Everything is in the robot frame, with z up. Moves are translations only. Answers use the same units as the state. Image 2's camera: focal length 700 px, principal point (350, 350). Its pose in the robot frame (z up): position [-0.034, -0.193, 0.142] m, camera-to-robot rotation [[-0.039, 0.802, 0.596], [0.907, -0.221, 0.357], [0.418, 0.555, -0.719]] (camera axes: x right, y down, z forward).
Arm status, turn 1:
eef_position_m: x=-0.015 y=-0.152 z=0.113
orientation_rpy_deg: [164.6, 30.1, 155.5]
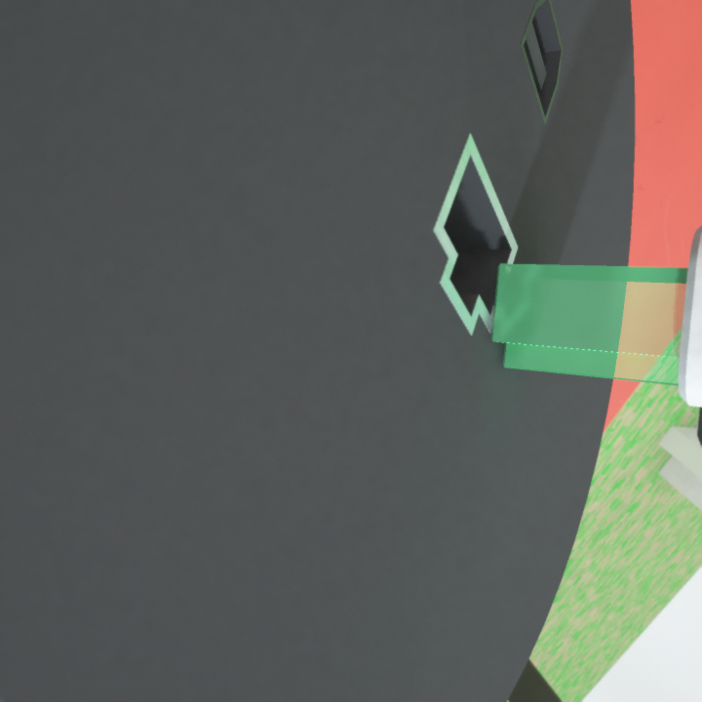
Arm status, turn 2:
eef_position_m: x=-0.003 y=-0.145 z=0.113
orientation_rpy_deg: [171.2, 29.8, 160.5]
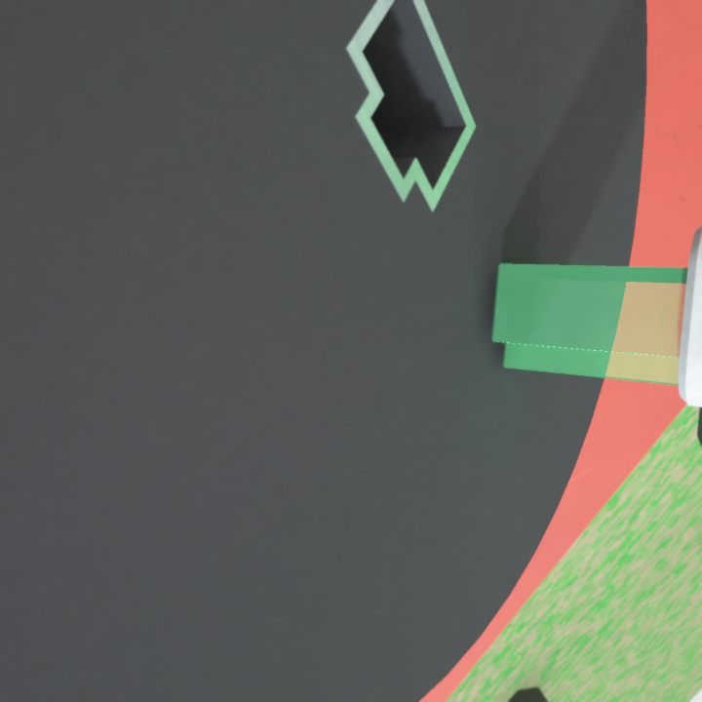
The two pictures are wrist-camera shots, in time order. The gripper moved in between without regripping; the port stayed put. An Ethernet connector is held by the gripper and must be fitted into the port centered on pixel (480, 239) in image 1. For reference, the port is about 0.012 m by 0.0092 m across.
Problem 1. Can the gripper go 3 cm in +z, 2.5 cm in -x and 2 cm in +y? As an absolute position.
x=-0.028 y=-0.125 z=0.143

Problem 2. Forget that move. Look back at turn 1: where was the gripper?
x=-0.015 y=-0.152 z=0.113
